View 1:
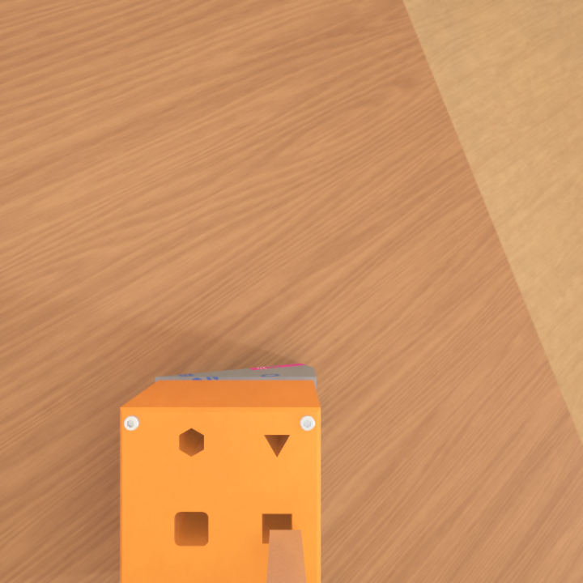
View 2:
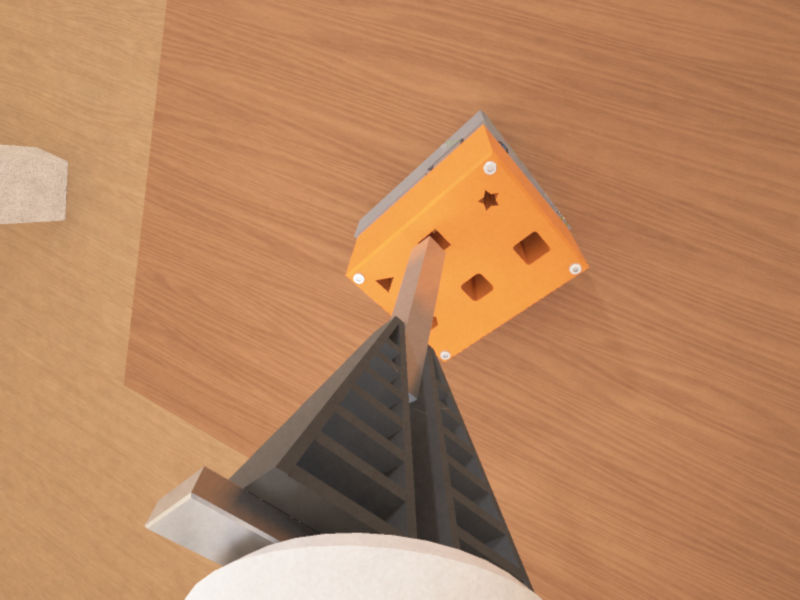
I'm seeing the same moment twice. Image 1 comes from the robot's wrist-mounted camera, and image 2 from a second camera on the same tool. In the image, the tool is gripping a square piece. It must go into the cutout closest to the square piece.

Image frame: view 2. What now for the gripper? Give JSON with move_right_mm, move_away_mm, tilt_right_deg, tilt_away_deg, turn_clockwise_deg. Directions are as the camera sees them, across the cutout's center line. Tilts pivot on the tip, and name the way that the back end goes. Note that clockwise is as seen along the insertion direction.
{"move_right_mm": 2.6, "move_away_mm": 2.3, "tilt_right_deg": 7, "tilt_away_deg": -5, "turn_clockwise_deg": 0}
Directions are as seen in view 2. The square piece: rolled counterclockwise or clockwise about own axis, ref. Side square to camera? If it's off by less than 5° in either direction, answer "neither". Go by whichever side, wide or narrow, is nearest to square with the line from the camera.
Clockwise
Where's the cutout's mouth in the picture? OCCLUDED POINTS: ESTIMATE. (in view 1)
(277, 529)
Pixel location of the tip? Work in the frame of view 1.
(285, 546)
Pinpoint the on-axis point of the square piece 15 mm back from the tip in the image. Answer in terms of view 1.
(285, 568)
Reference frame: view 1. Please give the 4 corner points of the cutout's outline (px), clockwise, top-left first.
(261, 513), (292, 513), (292, 544), (261, 544)
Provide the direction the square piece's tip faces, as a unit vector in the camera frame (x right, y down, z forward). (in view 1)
[-0.02, 0.14, 0.99]
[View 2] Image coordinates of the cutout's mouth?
(434, 244)
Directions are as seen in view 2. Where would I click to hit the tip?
(428, 250)
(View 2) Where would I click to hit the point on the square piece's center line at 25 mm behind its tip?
(421, 280)
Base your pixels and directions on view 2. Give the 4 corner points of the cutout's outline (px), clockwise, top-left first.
(417, 243), (435, 228), (451, 245), (433, 259)
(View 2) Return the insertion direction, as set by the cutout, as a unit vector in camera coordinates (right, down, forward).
[0.05, -0.56, 0.83]
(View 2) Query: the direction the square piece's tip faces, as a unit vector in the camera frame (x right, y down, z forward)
[0.17, -0.62, 0.77]
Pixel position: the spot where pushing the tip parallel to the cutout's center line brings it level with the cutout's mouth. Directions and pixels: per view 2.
(429, 240)
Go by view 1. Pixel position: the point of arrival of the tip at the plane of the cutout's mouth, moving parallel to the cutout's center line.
(285, 528)
